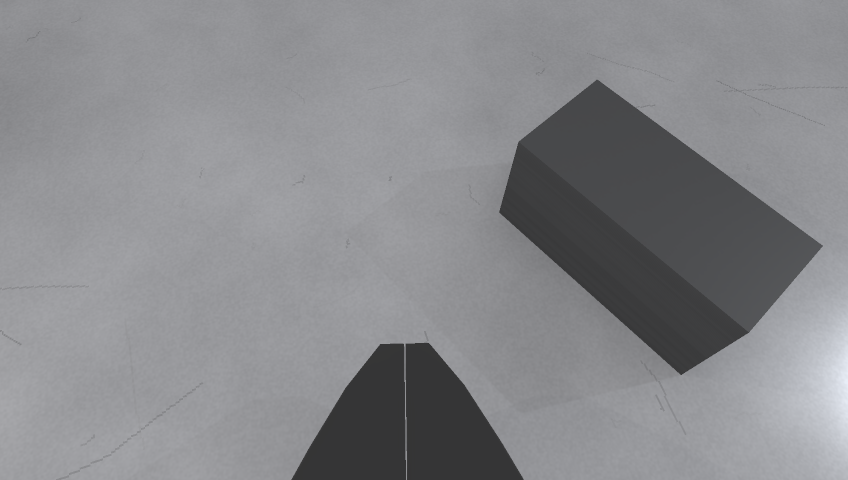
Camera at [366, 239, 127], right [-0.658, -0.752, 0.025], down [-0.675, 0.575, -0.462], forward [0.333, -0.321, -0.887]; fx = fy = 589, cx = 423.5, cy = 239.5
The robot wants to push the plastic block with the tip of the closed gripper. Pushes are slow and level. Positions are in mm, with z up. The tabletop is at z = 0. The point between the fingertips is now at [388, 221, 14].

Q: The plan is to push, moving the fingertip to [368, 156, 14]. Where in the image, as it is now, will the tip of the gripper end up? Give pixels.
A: [692, 250]

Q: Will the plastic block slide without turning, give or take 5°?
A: No.
